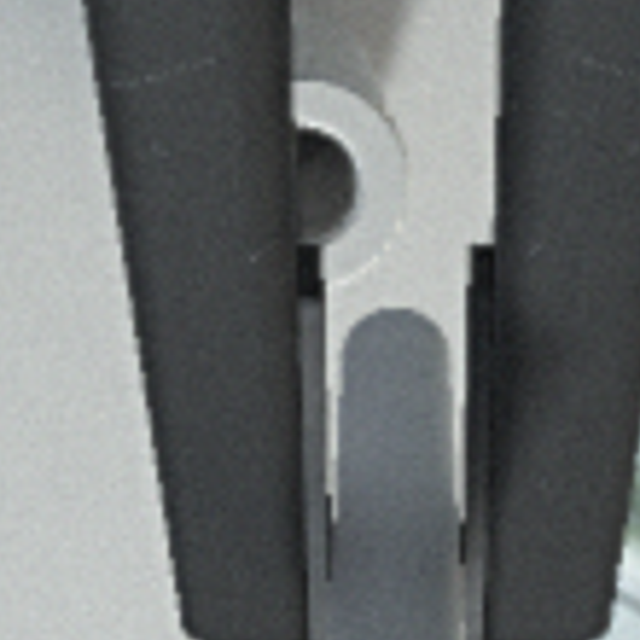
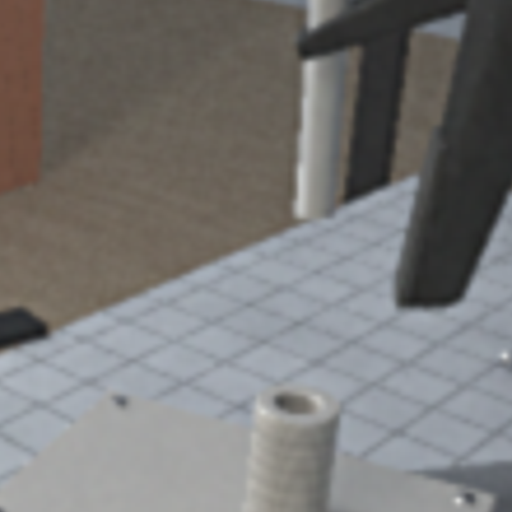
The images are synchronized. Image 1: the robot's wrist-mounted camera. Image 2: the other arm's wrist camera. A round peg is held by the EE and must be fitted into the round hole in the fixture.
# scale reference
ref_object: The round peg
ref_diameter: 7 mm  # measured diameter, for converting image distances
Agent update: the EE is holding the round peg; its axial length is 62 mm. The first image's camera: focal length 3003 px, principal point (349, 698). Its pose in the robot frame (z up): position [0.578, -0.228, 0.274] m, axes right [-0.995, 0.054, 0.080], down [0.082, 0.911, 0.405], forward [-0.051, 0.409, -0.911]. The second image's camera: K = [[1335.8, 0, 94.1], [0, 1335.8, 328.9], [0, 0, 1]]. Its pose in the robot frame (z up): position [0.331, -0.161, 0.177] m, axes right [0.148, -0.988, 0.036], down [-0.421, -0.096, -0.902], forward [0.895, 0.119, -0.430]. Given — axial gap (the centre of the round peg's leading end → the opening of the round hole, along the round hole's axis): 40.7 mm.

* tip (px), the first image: (395, 359)
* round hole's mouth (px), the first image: (300, 186)
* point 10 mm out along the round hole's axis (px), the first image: (308, 220)
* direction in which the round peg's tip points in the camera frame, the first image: [0.01, -0.44, 0.90]
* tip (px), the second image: (315, 214)
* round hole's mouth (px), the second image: (298, 402)
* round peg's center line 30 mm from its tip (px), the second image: (327, 48)
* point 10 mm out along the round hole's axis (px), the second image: (303, 357)
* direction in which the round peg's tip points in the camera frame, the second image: [-0.02, 0.94, 0.34]
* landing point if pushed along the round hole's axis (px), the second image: (292, 410)
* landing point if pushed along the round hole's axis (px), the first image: (345, 196)
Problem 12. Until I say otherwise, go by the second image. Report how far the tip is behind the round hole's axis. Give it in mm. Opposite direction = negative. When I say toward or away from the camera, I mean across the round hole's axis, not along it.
-3.4
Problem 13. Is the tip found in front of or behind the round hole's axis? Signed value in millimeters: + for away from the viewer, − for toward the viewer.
-3.4
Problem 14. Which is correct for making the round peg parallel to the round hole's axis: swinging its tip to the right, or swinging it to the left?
left
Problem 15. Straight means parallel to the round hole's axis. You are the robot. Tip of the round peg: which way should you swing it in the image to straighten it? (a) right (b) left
b
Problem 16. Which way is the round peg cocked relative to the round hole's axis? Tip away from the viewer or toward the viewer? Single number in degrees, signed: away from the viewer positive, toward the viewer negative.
-5
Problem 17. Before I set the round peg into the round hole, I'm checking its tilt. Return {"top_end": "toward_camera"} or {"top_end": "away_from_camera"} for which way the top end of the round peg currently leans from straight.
{"top_end": "away_from_camera"}
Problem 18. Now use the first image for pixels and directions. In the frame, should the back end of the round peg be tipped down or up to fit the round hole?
up
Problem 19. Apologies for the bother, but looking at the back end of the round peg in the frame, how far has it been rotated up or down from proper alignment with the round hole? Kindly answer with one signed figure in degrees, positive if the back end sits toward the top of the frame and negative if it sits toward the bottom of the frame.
-2°
